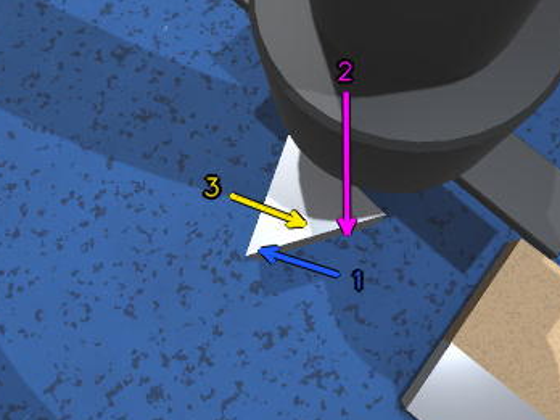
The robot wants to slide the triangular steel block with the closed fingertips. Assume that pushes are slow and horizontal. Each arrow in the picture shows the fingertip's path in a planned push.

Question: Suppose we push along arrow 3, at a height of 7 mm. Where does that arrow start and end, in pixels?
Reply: From (232, 196) to (303, 223)

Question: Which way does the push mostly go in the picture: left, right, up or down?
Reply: right

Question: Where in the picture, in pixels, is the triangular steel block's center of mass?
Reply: (310, 202)

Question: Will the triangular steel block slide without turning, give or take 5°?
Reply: No
